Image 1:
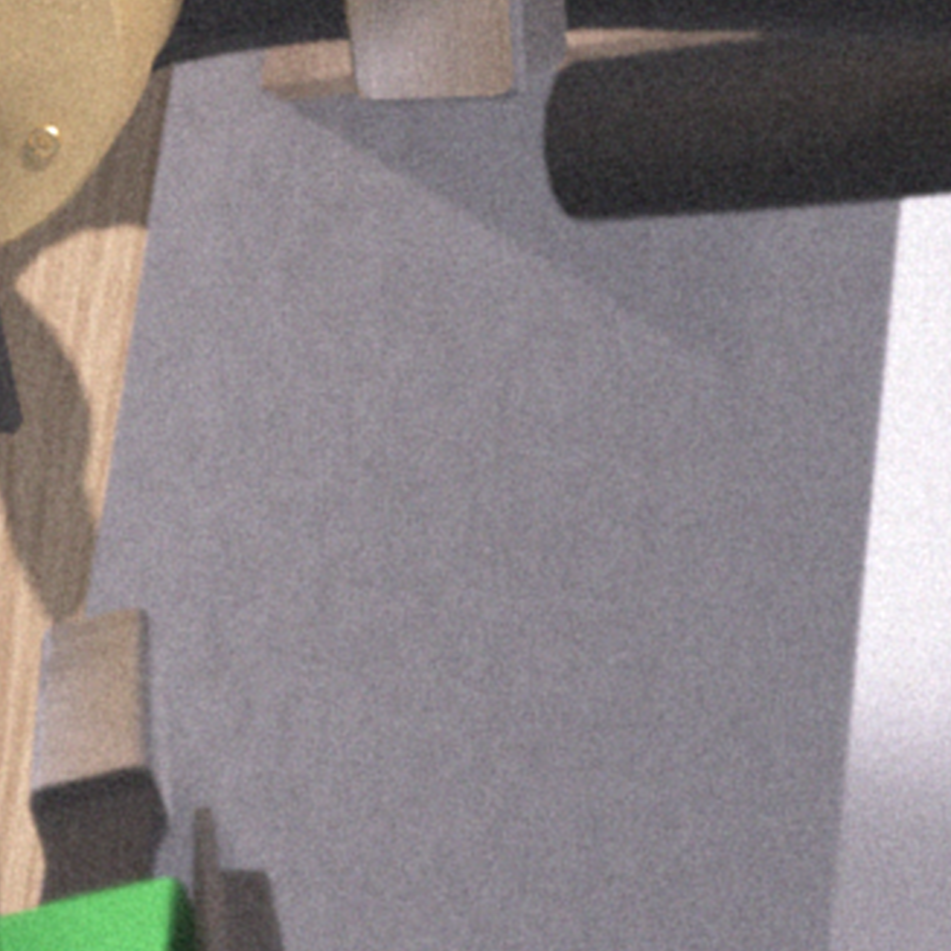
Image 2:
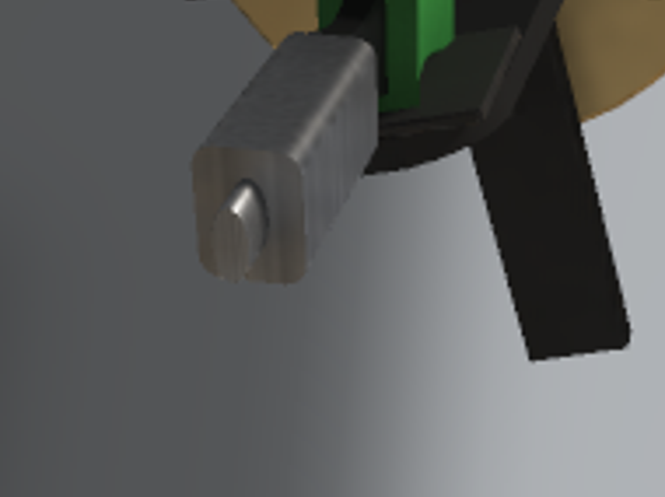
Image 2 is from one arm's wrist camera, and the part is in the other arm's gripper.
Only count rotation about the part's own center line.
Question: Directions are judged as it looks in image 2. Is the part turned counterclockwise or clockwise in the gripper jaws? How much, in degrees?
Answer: clockwise, 15 degrees
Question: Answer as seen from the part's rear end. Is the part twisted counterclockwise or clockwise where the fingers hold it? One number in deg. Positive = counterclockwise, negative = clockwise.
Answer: 15
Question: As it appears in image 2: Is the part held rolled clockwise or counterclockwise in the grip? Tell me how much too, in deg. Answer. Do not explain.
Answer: clockwise, 15 degrees
